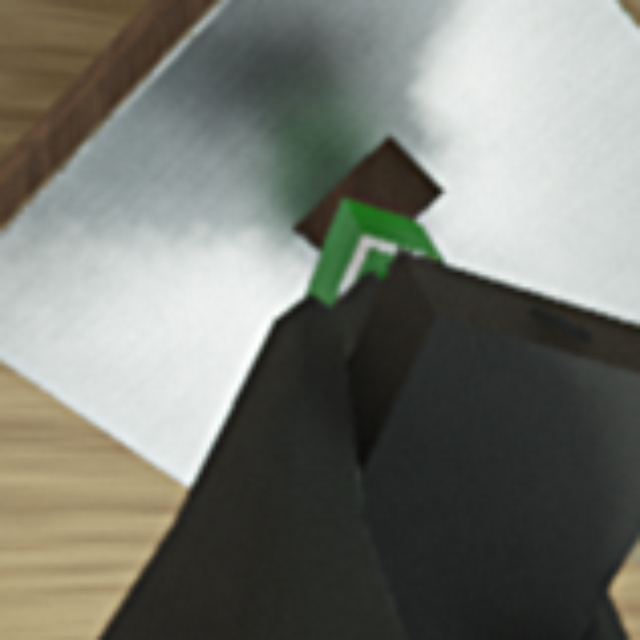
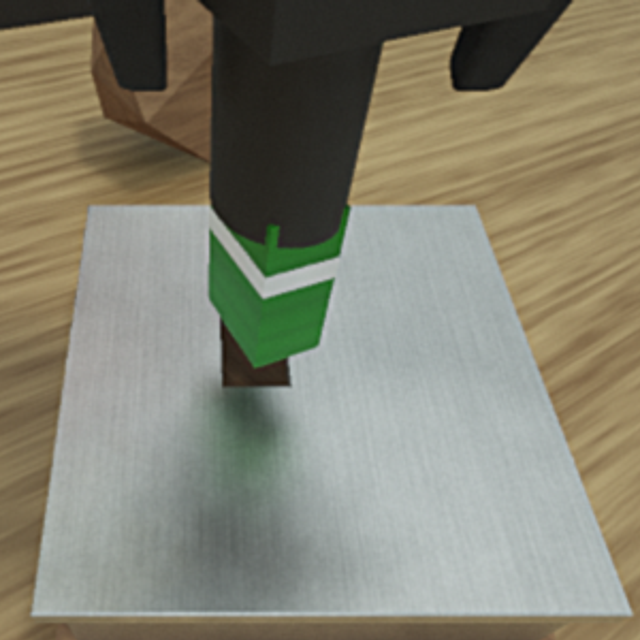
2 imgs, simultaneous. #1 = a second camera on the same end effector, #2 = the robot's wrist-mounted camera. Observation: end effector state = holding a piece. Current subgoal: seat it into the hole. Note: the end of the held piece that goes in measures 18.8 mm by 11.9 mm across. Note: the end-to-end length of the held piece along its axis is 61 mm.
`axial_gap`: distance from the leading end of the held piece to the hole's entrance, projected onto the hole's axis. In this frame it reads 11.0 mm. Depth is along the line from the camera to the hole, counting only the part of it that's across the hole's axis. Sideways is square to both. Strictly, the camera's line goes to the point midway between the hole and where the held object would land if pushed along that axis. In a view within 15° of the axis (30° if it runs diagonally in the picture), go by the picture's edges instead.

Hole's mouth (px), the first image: (370, 210)
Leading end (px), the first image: (355, 268)
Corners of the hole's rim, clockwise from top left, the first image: (290, 229), (389, 133), (448, 191), (351, 281)
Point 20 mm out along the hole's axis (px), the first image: (397, 271)
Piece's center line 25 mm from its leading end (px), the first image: (396, 354)
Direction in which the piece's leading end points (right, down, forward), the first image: [-0.20, -0.42, 0.88]
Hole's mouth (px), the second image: (254, 348)
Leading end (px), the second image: (261, 324)
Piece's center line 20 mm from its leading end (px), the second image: (274, 213)
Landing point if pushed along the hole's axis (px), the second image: (255, 369)
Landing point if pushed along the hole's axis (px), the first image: (343, 234)

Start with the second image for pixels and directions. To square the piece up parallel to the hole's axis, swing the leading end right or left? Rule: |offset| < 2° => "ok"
ok

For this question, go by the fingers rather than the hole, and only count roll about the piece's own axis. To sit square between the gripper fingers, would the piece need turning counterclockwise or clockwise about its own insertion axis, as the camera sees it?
Clockwise

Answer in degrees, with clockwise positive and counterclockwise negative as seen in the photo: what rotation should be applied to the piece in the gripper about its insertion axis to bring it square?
+23°

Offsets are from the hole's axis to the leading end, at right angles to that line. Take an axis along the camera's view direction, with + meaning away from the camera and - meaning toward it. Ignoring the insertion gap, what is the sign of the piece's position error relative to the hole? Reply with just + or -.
-

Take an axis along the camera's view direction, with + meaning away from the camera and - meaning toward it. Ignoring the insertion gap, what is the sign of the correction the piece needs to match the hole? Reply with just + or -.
+

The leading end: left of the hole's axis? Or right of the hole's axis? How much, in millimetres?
0.7 mm right

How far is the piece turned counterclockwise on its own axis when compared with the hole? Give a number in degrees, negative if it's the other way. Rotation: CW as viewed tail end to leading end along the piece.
23

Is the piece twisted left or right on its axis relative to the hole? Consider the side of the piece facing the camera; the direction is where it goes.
Right

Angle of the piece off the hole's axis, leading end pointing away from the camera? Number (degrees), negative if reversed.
-2

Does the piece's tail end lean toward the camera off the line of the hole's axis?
No
